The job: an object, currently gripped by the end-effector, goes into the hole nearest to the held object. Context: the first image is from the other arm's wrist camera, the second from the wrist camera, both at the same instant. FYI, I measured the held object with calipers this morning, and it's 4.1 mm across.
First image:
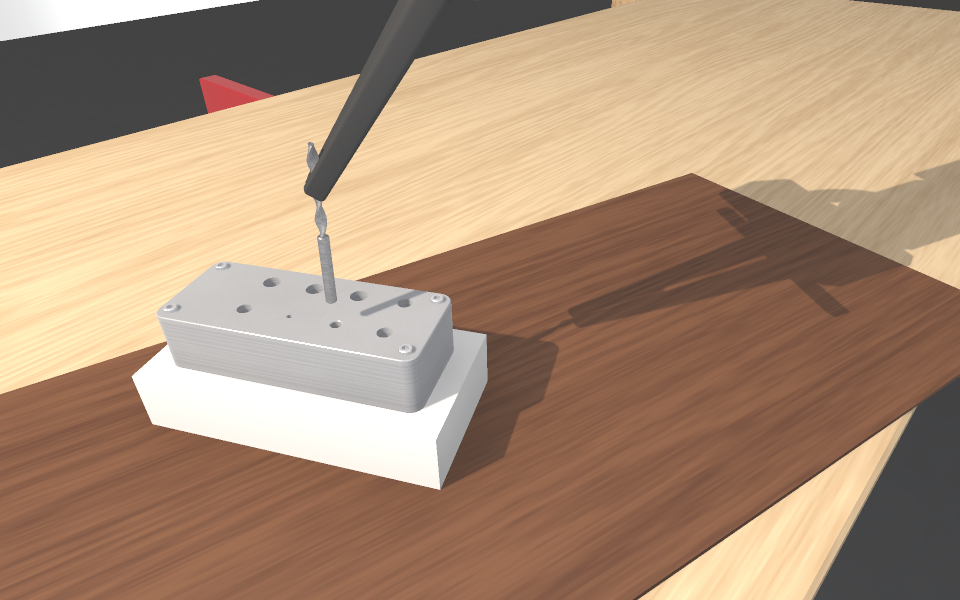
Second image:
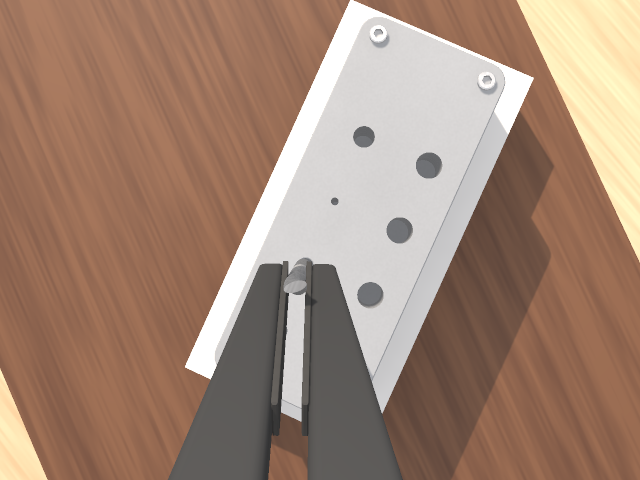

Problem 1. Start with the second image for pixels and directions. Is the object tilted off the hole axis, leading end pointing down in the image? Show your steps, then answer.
Leading end at (302, 266)
50 mm back along its center line: (296, 282)
If it were straight, that would be at (283, 272)
The difference has a component of 10.2 px down in the image
At about 5.35 px/mm, that's 10.2 / 5.35 = 1.9 mm
Its tail end leans asin(1.9 / 50) = 2° that way, so its leading end points up in the image
Final answer: no
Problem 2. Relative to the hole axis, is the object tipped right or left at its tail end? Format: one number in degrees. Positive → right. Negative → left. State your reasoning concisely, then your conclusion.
Leading end at (302, 266)
50 mm back along its center line: (296, 282)
If it were straight, that would be at (283, 272)
The difference has a component of 13.5 px right
At about 5.32 px/mm, that's 13.5 / 5.32 = 2.5 mm
Its tail end leans asin(2.5 / 50) = 3° that way, so its leading end points left
Final answer: 3
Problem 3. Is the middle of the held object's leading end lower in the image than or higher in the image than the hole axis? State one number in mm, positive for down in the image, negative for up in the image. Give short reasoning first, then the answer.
Leading end at (302, 266), hole at (305, 265)
Gap along the axis ≈ 10.6 mm
Pushed straight in, it lands at (305, 265)
Its miss has a component of 0.3 px up in the image
Scale that way ≈ 3.54 px/mm
Offset = 0.3 / 3.54 = 0.1 mm
Final answer: -0.1
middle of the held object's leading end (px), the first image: (331, 301)
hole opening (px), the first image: (336, 324)
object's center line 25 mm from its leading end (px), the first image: (323, 240)
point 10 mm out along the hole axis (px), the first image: (332, 302)
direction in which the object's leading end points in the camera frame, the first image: [-0.01, 0.85, 0.52]
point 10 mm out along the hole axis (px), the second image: (303, 266)
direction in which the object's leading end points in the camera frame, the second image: [0.00, -0.02, 1.00]
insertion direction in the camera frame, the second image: [0.05, 0.02, 1.00]
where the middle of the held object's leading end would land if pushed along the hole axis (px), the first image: (335, 324)
